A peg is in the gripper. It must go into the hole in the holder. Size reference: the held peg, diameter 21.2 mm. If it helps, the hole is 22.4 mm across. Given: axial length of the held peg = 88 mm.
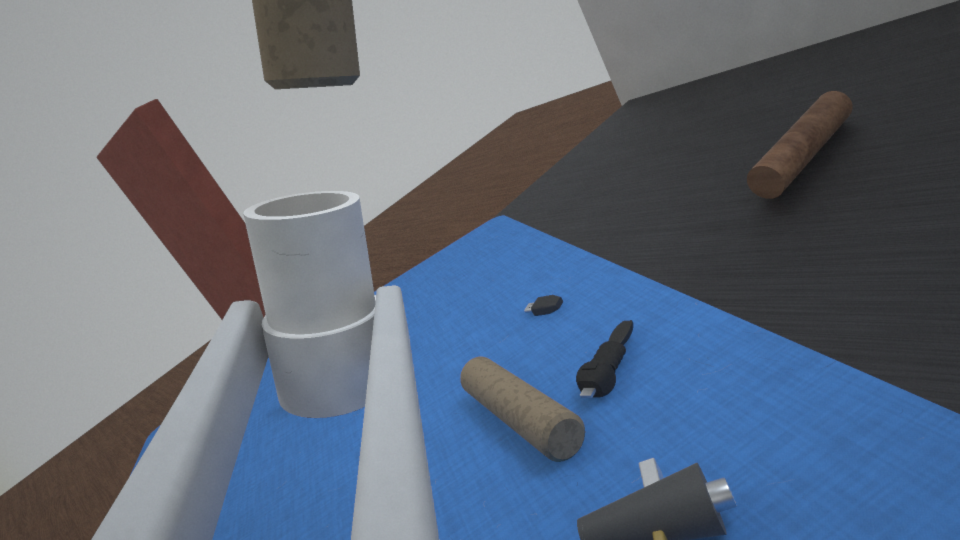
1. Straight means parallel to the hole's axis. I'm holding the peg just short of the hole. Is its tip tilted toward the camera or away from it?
Toward the camera.

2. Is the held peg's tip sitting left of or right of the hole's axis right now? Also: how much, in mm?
7.3 mm right

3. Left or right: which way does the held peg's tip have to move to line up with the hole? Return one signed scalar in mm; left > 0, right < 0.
7.3

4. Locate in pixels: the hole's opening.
(302, 204)

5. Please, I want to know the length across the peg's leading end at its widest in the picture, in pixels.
77

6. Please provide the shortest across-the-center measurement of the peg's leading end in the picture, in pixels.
0

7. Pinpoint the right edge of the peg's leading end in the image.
(352, 85)

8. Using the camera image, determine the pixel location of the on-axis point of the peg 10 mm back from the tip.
(308, 40)

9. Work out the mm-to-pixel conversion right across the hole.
4.3

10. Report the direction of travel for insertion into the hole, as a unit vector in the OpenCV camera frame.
[0.08, 0.94, 0.34]

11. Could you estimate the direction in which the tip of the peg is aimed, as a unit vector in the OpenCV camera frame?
[0.05, 0.95, 0.30]

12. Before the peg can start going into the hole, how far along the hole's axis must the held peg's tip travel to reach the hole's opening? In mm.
26.5 mm

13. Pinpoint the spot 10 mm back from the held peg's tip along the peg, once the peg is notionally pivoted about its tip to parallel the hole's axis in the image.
(306, 40)

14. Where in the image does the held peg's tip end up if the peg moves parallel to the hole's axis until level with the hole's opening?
(333, 200)

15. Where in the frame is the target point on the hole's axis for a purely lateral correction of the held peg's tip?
(281, 90)

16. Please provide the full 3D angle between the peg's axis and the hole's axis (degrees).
3
